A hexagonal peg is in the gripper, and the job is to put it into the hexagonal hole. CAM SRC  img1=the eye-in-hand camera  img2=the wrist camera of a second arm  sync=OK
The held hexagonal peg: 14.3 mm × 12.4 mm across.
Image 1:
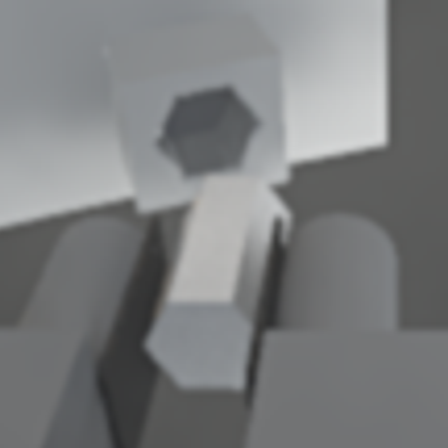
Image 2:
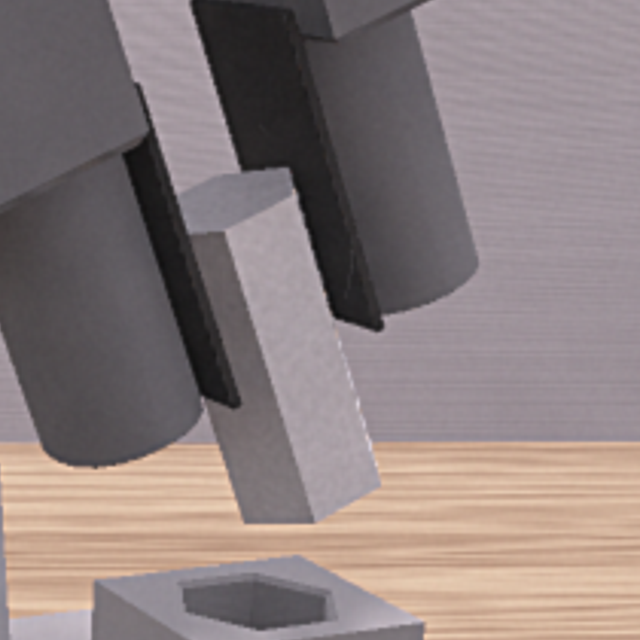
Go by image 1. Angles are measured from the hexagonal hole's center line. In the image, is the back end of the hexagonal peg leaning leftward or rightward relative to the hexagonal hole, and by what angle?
Leftward, 20°
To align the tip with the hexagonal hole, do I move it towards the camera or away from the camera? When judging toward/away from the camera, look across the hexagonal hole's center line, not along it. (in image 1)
Towards
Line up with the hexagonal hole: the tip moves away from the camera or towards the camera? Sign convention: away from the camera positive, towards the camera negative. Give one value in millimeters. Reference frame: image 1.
-6.2
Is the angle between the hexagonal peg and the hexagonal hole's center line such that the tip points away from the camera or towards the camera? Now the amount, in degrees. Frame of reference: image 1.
9 degrees away
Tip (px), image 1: [237, 215]
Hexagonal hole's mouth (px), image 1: [208, 134]
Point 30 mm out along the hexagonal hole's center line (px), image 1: [265, 246]
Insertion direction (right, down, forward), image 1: [-0.38, -0.57, 0.73]
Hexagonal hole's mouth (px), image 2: [256, 600]
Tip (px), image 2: [309, 487]
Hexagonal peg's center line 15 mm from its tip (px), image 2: [262, 338]
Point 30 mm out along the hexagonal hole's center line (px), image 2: [278, 281]
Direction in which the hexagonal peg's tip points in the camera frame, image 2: [0.33, 0.87, 0.36]
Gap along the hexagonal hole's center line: 12.6 mm
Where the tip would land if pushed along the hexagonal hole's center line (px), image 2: [299, 621]
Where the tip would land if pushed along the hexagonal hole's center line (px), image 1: [216, 172]
